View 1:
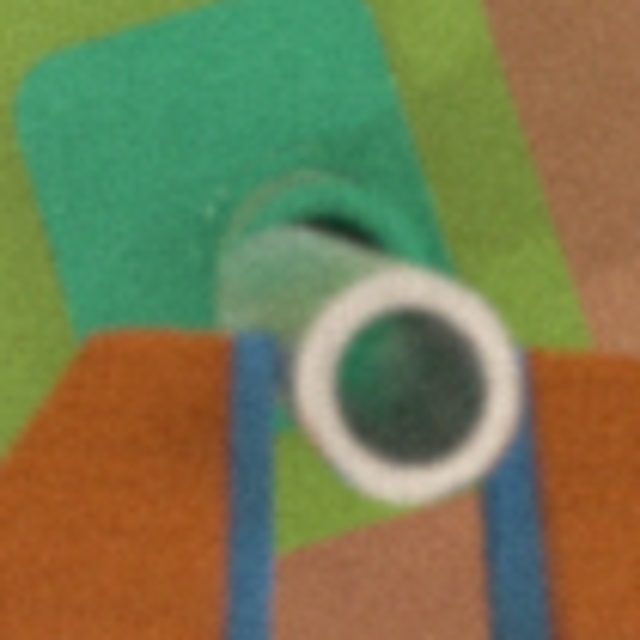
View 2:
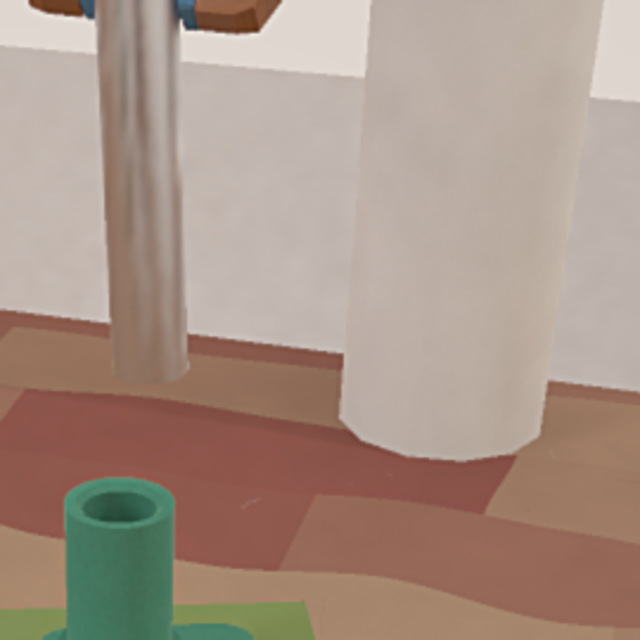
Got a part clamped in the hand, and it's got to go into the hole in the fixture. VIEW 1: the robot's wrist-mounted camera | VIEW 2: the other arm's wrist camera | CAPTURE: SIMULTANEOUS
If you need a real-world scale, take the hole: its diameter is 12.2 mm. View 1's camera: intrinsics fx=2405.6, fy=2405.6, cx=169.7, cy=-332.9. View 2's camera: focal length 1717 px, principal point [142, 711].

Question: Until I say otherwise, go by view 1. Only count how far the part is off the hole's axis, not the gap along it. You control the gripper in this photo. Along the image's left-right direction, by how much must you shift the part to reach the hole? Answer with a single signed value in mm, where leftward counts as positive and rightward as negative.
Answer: -5 mm
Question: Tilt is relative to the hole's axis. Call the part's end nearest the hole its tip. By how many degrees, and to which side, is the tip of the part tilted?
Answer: 2.3° to the left
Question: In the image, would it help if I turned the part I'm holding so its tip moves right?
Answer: Yes
